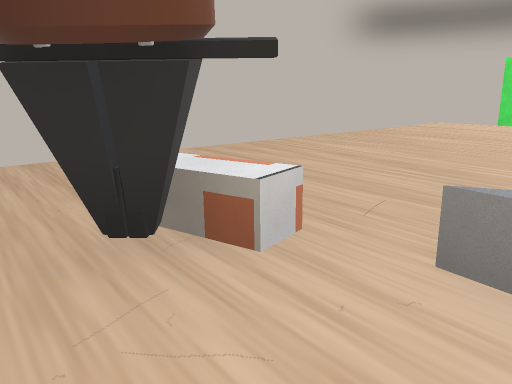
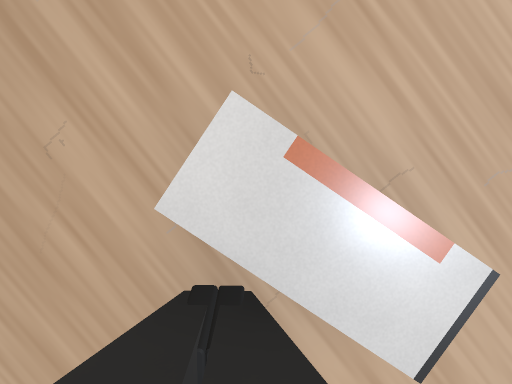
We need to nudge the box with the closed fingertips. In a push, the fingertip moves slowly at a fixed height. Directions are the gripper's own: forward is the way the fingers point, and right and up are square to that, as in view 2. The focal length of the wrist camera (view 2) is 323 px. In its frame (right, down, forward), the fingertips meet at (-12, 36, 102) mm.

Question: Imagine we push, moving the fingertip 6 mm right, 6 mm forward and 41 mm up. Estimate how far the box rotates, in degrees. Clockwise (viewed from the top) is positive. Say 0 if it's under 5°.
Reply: 38
